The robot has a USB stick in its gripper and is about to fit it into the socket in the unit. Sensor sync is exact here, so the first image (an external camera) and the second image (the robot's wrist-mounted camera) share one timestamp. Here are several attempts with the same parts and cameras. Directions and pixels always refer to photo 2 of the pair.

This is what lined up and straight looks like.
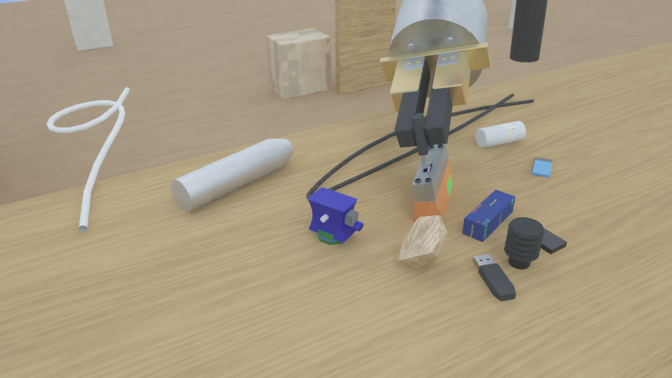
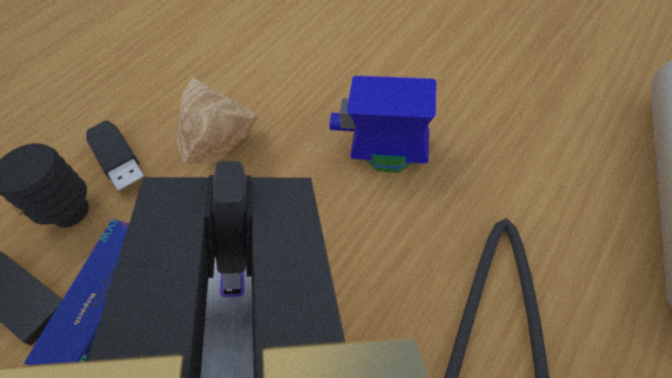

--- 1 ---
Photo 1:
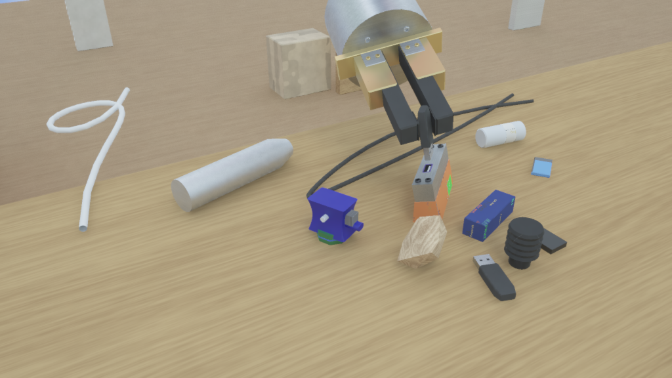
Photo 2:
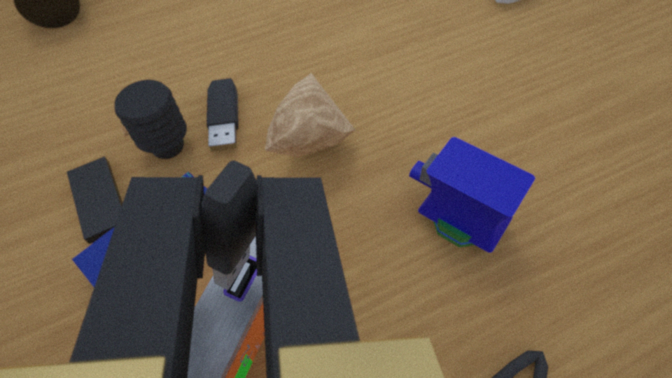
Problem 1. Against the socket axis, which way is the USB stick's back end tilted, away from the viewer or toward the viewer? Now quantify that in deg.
away, 8°
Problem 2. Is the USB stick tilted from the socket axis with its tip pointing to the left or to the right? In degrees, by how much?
0°
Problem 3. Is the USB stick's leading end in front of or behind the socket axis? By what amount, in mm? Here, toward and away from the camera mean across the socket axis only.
0 mm

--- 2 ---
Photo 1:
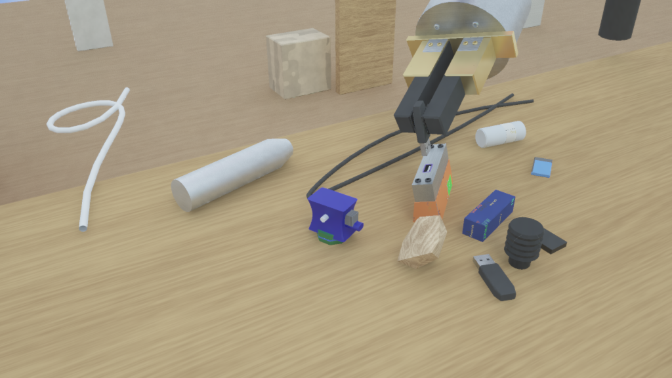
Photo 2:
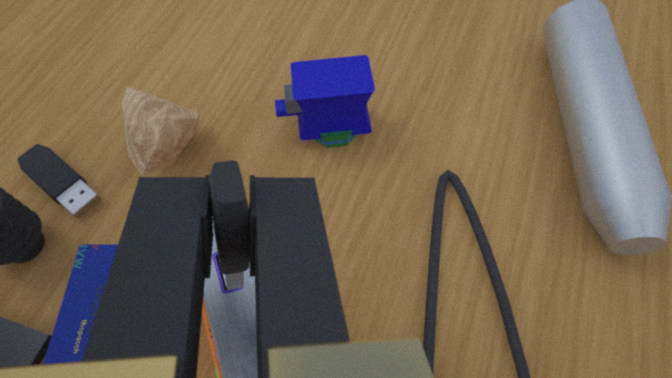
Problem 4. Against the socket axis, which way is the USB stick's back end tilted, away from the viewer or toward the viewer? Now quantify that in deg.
away, 2°
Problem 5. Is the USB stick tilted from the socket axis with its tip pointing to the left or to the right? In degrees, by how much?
right, 2°
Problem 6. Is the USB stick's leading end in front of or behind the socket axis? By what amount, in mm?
in front, 5 mm

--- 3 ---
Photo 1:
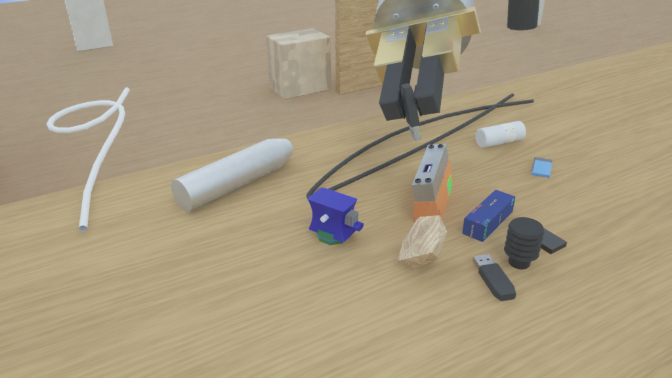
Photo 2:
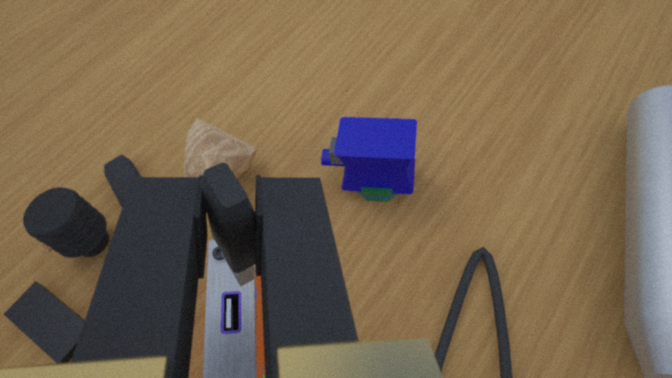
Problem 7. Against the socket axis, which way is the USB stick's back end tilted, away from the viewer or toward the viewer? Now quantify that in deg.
0°
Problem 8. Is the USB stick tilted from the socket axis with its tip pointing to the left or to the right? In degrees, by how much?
0°
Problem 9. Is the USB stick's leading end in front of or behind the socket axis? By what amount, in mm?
behind, 3 mm
